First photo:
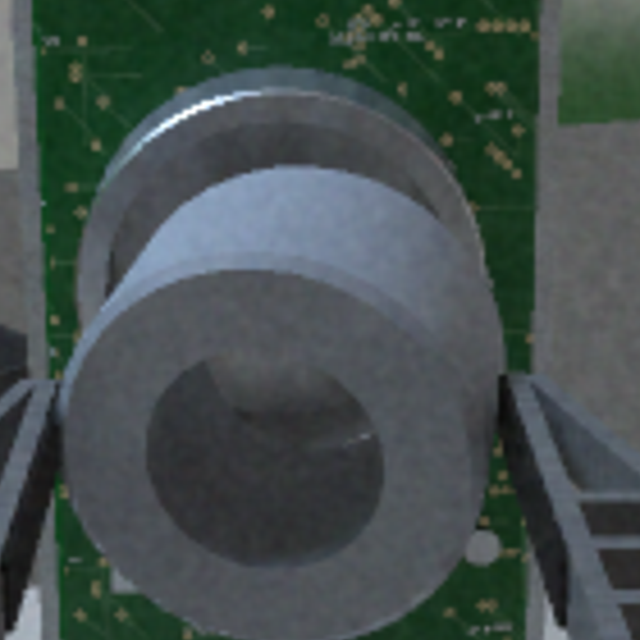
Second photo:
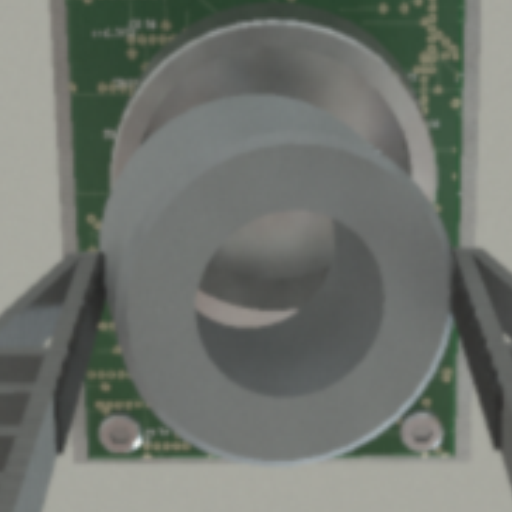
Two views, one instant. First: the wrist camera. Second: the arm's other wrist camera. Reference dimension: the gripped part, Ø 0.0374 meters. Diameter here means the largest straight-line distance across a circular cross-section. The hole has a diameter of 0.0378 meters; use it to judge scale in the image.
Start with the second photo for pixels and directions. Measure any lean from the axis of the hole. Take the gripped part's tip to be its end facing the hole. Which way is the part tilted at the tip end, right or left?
Left
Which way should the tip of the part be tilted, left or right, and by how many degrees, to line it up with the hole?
Right, 11 degrees
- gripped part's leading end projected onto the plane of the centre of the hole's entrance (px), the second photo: [253, 189]
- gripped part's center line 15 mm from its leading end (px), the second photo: [276, 282]
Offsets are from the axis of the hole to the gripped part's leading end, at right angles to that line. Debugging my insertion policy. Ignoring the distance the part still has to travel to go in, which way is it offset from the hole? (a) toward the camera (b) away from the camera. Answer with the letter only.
b
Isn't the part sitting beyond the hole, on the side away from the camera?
Yes
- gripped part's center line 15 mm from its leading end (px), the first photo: [281, 419]
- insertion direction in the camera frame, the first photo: [0.02, -0.25, 0.97]
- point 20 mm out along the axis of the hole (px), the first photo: [281, 355]
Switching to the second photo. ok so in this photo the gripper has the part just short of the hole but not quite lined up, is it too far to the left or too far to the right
too far to the left
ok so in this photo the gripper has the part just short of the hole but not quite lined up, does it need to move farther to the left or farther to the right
farther to the right
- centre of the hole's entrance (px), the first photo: [280, 292]
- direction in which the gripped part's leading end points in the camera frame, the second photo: [-0.17, -0.17, 0.97]
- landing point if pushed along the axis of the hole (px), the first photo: [305, 282]
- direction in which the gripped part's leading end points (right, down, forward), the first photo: [0.21, -0.32, 0.92]
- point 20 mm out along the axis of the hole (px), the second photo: [274, 232]
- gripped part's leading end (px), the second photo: [252, 245]
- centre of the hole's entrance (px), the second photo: [273, 182]
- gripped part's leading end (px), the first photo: [309, 350]
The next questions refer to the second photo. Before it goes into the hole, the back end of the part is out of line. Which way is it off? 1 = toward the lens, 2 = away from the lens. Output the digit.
1
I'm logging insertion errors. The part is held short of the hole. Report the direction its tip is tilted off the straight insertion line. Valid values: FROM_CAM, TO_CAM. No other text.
FROM_CAM
